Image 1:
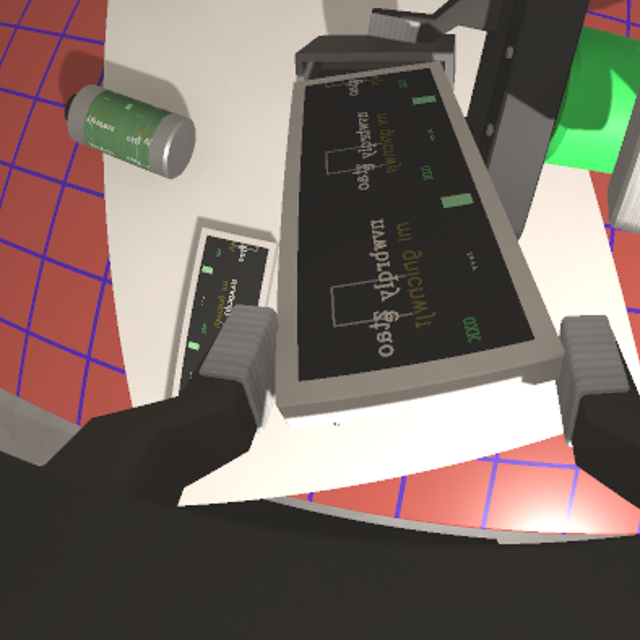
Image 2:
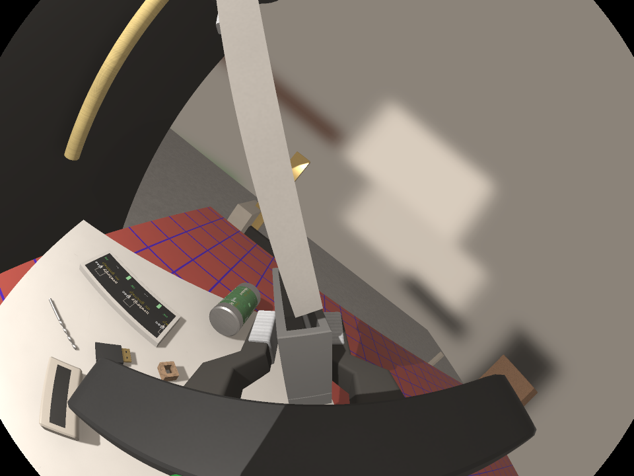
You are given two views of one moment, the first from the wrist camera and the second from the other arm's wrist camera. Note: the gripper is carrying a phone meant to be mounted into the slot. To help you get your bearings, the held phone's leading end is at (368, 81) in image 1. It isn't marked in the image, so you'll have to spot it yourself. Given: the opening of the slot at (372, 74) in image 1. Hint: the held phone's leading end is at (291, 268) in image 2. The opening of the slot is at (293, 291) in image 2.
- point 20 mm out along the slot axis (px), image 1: (363, 88)
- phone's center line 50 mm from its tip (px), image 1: (379, 155)
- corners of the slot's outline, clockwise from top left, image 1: (302, 61), (445, 61), (445, 88), (304, 87)
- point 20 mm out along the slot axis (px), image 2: (290, 245)
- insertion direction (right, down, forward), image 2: [0.03, 0.97, 0.23]
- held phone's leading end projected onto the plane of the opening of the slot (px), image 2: (293, 291)
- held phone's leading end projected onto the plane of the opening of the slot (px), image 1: (372, 74)
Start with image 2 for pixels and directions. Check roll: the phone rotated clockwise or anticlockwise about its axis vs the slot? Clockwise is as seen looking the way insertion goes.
anticlockwise
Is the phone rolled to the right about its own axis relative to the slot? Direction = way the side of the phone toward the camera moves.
yes
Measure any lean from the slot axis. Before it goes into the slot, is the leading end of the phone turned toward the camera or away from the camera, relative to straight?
away
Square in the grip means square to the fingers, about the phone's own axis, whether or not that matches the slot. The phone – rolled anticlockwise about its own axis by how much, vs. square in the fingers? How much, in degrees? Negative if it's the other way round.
3
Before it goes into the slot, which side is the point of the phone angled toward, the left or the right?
It's angled toward the right.
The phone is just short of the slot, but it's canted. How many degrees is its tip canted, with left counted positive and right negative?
-10°
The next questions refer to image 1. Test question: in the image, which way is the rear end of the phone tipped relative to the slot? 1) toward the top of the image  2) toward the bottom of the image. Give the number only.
2
